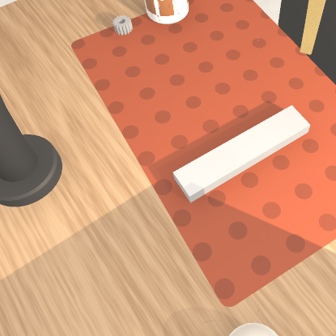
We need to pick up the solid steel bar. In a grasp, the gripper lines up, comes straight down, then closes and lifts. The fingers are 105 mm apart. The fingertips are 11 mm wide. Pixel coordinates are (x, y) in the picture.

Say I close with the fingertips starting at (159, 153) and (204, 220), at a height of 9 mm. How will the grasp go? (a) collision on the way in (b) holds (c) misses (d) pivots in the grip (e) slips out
d
